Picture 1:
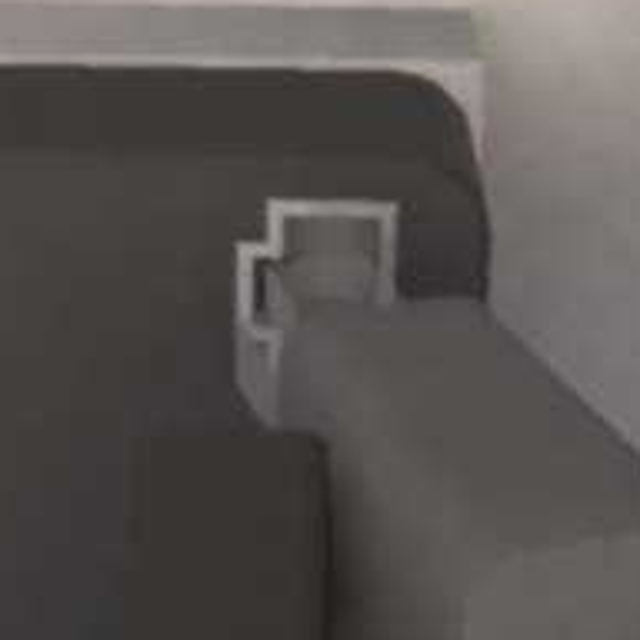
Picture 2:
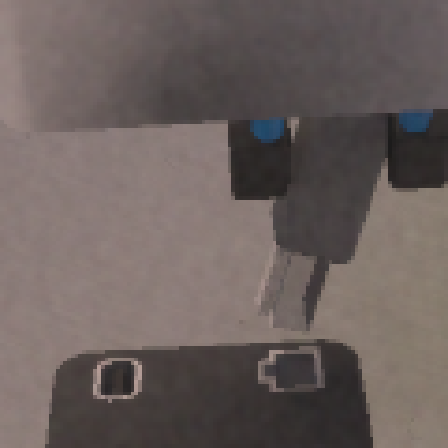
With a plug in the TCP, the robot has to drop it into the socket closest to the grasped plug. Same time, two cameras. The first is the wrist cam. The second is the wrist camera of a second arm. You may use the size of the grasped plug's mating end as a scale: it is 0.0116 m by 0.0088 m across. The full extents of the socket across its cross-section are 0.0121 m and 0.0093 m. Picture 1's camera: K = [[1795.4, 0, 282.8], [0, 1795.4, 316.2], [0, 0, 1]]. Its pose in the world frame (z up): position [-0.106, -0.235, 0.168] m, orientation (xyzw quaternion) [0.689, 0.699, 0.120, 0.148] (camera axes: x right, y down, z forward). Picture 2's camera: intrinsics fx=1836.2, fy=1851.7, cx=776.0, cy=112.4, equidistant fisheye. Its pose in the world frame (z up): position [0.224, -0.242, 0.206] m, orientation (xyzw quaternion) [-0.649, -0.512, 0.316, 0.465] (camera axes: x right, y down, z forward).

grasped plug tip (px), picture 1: (314, 338)
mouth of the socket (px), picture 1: (330, 293)
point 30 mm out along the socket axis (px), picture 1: (321, 480)
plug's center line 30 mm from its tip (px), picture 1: (478, 547)
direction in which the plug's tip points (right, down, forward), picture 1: [-0.27, -0.36, 0.89]
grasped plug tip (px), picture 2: (287, 314)
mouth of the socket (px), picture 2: (295, 369)
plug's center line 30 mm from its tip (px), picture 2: (335, 158)
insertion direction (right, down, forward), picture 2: [-0.07, 0.93, 0.37]
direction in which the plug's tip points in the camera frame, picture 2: [-0.36, 0.90, 0.26]
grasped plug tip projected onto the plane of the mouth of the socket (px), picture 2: (290, 367)
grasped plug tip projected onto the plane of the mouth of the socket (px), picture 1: (317, 283)

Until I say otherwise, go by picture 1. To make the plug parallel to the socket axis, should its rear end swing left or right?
left

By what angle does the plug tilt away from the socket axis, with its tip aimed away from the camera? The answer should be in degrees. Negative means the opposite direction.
0.9

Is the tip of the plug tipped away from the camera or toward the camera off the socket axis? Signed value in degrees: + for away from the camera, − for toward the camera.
0.9

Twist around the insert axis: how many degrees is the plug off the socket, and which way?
2.0°, counterclockwise

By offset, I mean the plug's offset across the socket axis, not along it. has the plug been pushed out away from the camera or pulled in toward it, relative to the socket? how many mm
pulled in toward the camera, 0.8 mm

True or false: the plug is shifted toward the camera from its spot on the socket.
True
